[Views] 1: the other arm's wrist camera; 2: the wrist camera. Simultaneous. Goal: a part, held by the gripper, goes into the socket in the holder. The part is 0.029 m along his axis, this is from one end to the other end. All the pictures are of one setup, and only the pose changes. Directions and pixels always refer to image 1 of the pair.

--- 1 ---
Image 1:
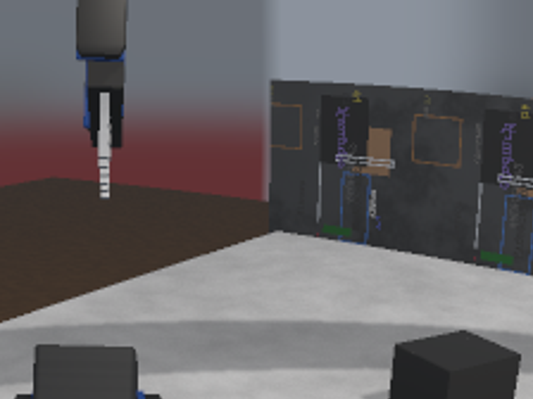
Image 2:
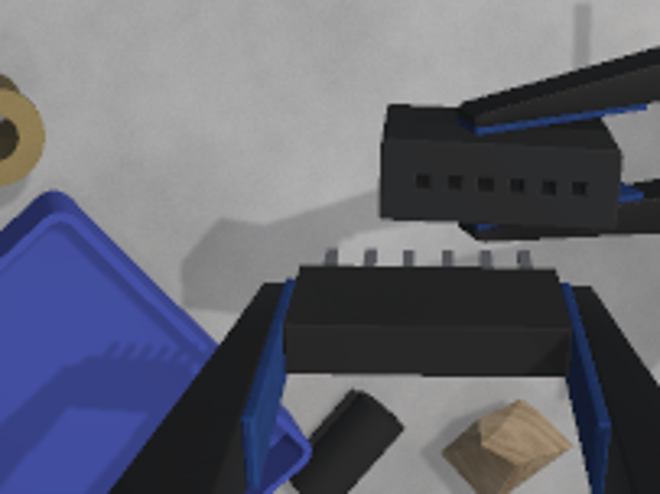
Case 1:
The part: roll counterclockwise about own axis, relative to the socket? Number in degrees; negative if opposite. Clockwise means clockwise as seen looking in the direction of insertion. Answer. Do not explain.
2
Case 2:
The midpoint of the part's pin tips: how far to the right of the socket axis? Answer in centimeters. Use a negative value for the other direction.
0.09
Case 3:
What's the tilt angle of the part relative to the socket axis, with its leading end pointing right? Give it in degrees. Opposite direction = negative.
0
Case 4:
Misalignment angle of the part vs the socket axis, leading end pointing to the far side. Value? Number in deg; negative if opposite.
0
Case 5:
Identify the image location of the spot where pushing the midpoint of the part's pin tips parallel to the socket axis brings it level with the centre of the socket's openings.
(98, 360)
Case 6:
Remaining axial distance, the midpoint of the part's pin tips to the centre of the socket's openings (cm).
3.23 cm

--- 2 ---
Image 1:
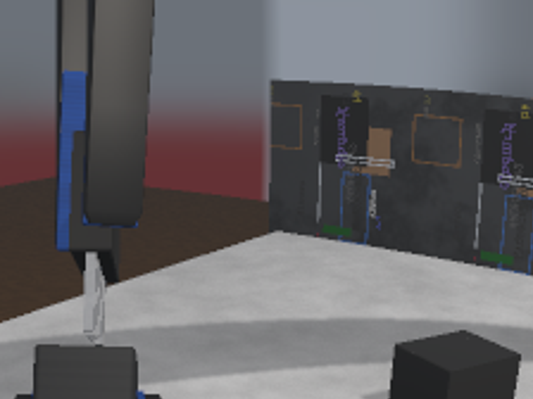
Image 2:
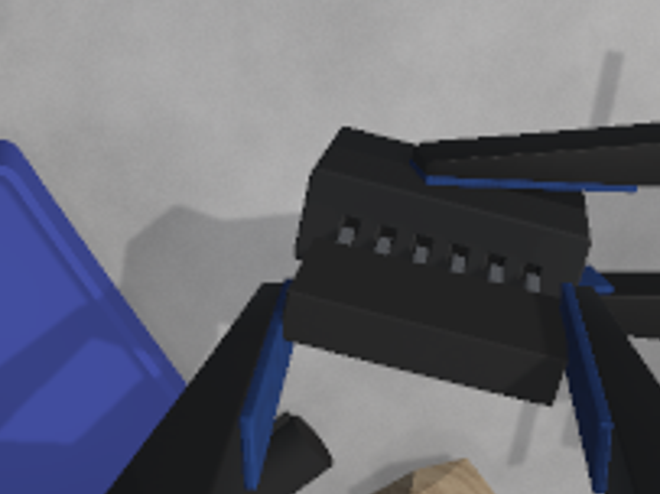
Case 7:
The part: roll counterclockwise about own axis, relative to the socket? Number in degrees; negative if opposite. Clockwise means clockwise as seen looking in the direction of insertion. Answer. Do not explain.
0
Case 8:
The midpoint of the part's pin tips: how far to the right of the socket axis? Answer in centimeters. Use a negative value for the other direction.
0.00
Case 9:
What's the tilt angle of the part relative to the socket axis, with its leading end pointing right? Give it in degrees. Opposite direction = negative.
0
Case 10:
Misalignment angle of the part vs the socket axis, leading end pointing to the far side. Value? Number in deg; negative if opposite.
1
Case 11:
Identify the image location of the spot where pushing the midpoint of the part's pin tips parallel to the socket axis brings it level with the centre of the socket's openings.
(93, 355)
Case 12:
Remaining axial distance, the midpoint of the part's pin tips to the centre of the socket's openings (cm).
0.26 cm

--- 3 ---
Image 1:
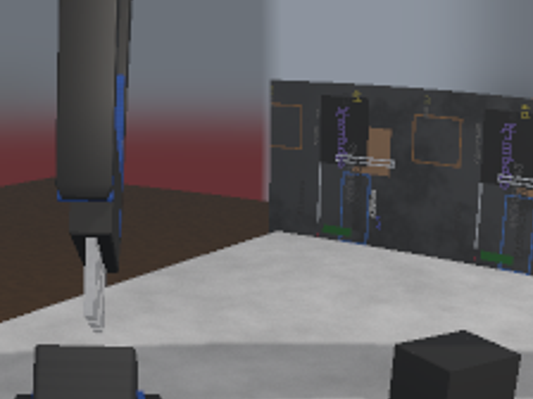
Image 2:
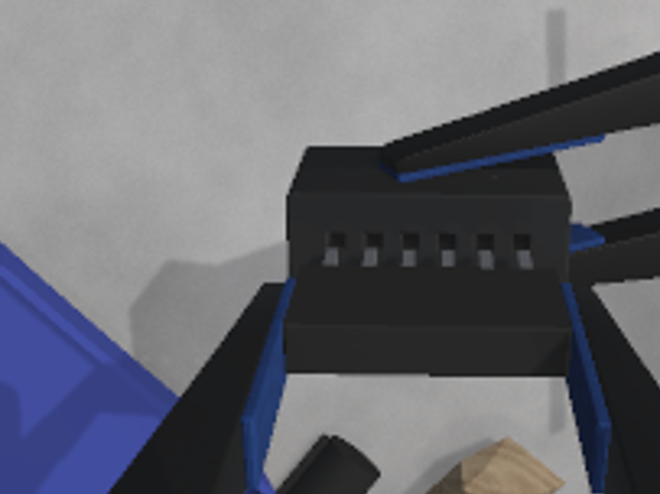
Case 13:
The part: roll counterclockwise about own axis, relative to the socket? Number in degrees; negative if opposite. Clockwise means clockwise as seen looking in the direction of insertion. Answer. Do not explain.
0
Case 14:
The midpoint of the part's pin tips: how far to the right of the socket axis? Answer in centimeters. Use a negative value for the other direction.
0.00
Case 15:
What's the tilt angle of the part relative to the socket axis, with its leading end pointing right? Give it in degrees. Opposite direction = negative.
0
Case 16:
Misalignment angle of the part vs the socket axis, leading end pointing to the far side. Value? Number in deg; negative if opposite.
0
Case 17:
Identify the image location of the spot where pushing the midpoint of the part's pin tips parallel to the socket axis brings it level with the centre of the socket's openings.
(93, 355)
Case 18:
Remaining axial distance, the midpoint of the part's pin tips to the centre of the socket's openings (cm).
0.48 cm

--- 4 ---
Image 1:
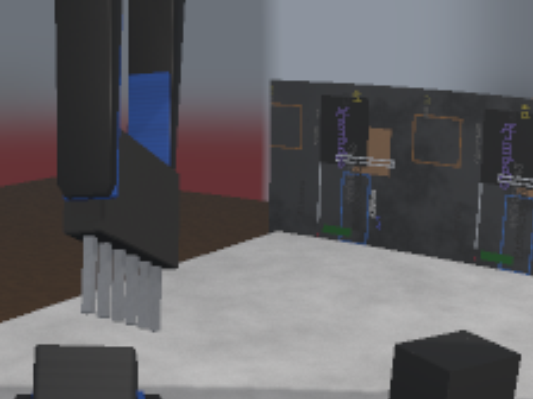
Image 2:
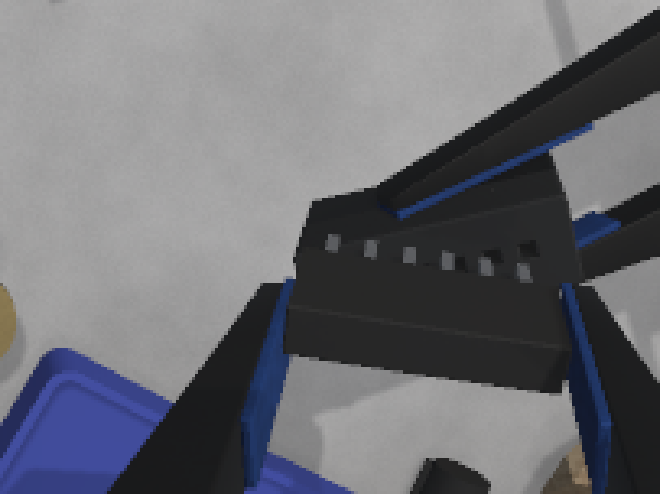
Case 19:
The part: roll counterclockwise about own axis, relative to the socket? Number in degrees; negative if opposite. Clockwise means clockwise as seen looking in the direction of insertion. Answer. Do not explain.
-23
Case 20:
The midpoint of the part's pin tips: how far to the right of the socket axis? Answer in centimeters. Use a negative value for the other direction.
0.47
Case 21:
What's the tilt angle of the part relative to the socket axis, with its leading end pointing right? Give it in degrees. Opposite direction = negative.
0
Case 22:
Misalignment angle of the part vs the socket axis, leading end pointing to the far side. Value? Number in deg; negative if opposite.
0
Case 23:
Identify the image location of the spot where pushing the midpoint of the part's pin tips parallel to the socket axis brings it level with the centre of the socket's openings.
(123, 356)
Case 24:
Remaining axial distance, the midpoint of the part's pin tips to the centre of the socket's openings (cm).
0.54 cm
